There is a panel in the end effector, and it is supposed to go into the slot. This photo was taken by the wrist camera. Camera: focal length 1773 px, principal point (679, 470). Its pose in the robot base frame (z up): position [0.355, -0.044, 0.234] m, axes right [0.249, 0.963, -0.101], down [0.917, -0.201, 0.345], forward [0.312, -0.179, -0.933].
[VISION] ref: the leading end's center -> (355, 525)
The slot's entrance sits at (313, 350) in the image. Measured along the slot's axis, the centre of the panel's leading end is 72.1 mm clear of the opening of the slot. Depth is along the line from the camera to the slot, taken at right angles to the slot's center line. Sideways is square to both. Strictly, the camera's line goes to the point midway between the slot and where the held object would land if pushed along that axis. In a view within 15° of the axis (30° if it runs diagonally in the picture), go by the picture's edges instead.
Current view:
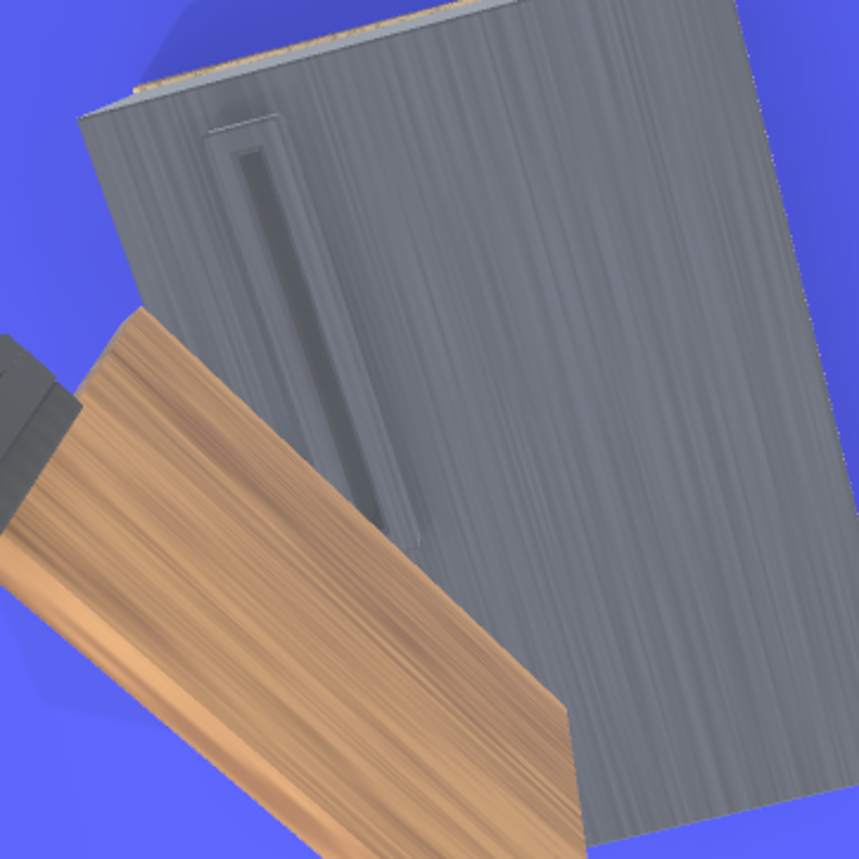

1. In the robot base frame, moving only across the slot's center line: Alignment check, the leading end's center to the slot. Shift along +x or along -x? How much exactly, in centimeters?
+x, 0.01 cm

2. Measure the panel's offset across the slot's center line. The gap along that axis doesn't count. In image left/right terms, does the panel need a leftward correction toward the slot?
Yes

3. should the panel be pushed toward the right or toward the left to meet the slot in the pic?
toward the left

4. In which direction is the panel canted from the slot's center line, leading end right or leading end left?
left

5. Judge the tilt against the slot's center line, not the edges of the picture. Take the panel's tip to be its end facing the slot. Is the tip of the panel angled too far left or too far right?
Too far left

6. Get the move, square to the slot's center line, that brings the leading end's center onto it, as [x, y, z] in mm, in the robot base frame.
[0.1, -17.5, 2.0]

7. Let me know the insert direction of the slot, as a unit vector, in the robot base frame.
[0.00, -0.11, -0.99]

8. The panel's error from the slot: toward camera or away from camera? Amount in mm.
Toward camera, 12.9 mm.

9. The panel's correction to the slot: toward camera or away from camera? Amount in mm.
Away from camera, 12.9 mm.

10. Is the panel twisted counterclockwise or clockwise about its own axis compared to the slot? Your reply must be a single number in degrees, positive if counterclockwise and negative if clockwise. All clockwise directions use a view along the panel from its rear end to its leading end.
+27

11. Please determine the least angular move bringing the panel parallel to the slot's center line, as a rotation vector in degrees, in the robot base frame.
[6, -2, 0]

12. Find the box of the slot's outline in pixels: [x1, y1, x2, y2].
[236, 151, 384, 535]

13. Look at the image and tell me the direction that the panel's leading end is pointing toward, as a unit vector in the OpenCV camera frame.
[-0.12, -0.33, 0.94]

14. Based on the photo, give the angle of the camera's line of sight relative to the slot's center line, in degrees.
18 deg

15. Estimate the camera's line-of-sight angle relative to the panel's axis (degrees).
21 deg

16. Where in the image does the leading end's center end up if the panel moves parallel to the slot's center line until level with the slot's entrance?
(454, 313)

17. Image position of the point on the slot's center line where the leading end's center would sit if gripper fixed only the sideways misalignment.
(147, 578)

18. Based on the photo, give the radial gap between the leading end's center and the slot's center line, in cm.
1.76 cm
